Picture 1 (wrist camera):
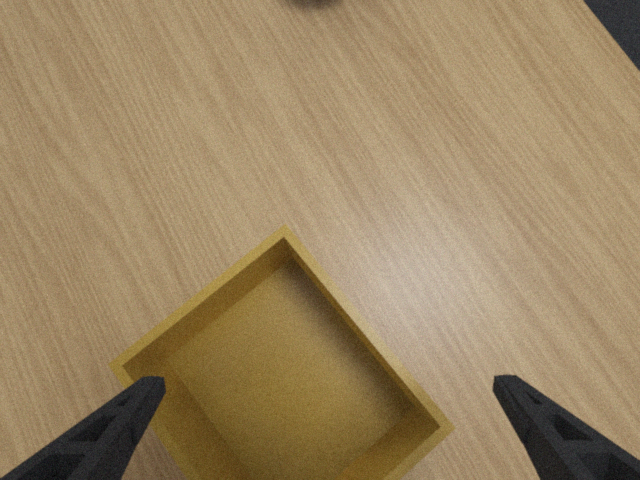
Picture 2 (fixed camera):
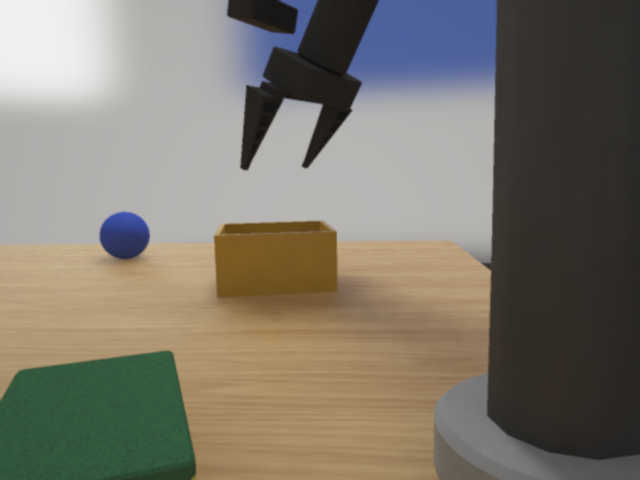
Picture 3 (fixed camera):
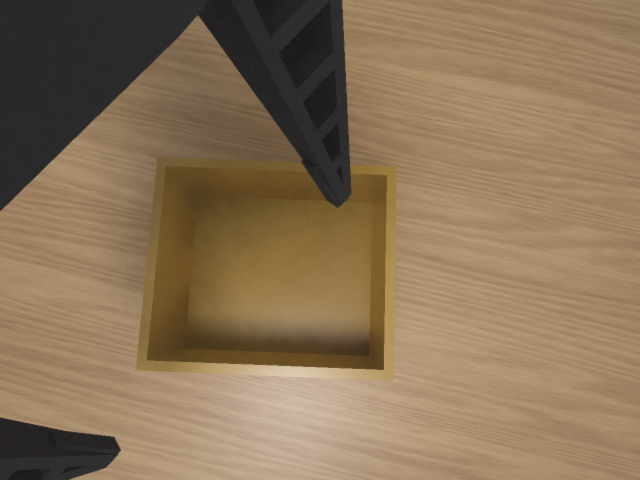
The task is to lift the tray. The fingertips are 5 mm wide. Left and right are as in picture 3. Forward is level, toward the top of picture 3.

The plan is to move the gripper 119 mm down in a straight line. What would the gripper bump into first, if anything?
The tray
